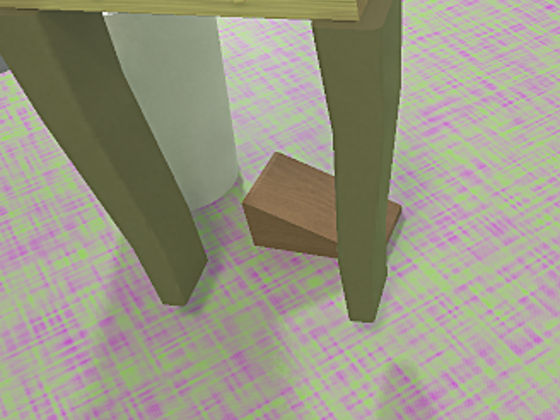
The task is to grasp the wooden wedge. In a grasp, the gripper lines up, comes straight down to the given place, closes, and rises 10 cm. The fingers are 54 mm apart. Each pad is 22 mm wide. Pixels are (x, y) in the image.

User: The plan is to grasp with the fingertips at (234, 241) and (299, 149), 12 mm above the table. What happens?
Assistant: It's held firmly, and lifts cleanly.
